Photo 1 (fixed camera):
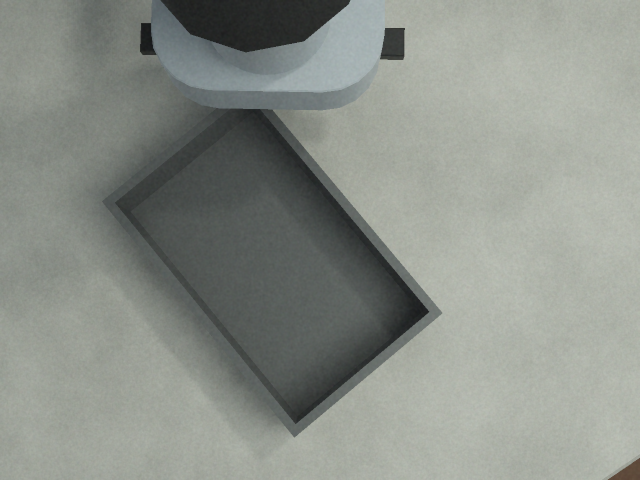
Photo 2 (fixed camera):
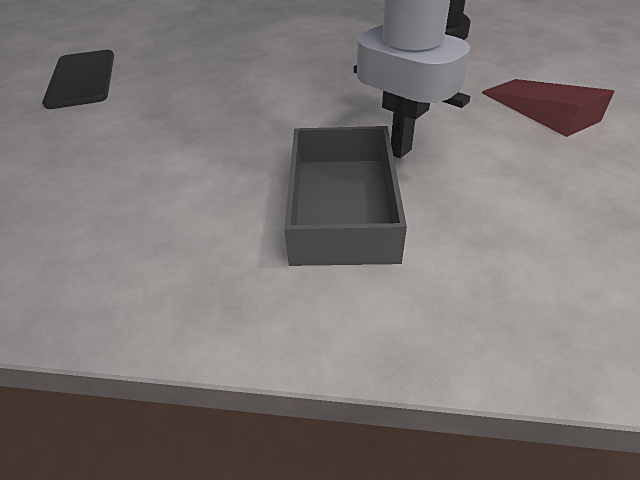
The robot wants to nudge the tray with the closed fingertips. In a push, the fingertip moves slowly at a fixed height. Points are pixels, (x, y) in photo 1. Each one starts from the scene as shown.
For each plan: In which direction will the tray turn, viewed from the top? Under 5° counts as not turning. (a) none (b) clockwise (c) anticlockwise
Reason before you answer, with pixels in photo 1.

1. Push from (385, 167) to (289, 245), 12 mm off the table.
Center of mass: (274, 260)
Looking along the push, its line passes 1 mm right of the center of mass.
That leaves almost no lever to turn it.
Answer: a

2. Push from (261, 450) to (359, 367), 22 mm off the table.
Center of mass: (274, 260)
Looking along the push, its line passes 61 mm right of the center of mass.
Pushing on the right turns it counterclockwise.
Answer: c

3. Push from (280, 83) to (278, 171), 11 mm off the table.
Center of mass: (274, 260)
Looking along the push, its line passes 1 mm left of the center of mass.
The fingertip meets that side 49° from head-on, so it slides along it, and the force ends up right of the center of mass.
That turns it counterclockwise.
Answer: c

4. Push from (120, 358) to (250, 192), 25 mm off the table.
Center of mass: (274, 260)
Looking along the push, its line passes 26 mm left of the center of mass.
Pushing on the left turns it clockwise.
Answer: b

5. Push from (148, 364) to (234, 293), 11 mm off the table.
Center of mass: (274, 260)
The line of the push goes through the center of mass.
That leaves almost no lever to turn it.
Answer: a

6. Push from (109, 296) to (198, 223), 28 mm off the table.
Center of mass: (274, 260)
Looking along the push, its line passes 33 mm left of the center of mass.
Pushing on the left turns it clockwise.
Answer: b
